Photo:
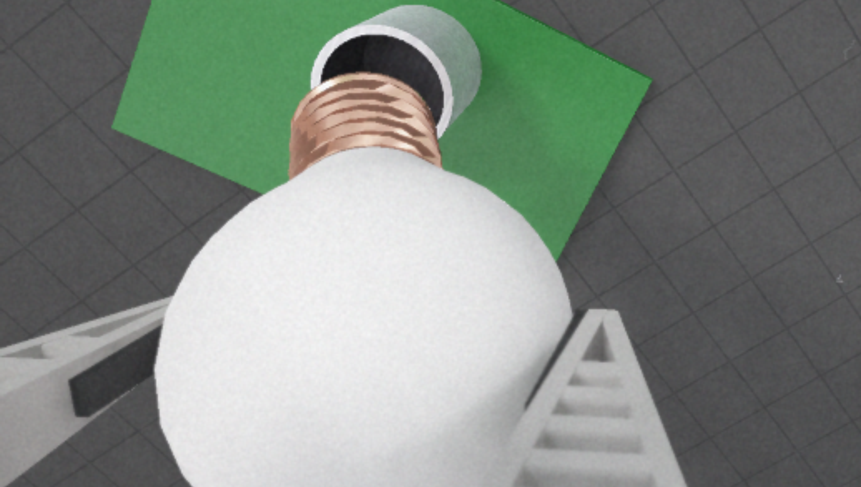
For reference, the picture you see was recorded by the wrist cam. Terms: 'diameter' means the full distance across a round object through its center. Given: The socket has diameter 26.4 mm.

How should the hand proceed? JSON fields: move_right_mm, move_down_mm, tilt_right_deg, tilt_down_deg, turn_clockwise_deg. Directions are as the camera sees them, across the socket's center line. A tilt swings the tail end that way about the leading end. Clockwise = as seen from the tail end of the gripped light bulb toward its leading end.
{"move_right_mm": -3.5, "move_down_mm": -1.1, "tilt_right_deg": -19, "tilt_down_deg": -17, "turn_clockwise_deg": 0}
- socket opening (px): [382, 94]
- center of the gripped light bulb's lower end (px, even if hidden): [365, 126]
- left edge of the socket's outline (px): [320, 94]
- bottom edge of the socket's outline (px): [390, 151]
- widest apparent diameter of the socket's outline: 129 px
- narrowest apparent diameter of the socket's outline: 112 px
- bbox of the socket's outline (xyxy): [320, 34, 444, 151]
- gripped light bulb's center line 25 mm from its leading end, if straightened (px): [310, 171]
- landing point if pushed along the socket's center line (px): [399, 99]
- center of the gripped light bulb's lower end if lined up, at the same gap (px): [346, 121]
